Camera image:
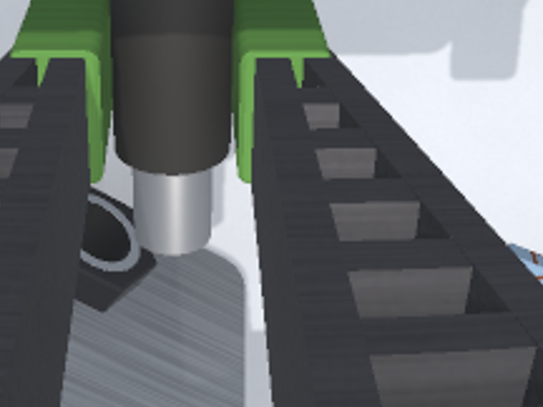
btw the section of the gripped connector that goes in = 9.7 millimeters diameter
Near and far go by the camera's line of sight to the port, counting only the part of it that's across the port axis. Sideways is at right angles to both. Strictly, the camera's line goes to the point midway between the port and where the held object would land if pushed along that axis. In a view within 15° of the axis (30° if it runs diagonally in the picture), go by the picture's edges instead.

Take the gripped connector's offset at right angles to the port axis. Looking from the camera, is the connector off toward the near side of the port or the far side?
Near side
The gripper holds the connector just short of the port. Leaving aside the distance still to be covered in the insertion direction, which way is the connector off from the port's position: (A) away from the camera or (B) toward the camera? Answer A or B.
B
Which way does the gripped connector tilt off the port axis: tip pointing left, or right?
Right
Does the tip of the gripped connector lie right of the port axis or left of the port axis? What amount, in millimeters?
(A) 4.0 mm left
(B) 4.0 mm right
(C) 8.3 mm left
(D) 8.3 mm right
D
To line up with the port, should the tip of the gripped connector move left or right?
Left
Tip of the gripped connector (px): [172, 242]
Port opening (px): [97, 231]
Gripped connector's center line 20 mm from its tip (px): [172, 101]
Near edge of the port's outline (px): [80, 248]
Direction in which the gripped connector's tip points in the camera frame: [0.00, 0.92, 0.39]
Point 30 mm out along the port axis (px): [227, 78]
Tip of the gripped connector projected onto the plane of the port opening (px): [135, 282]
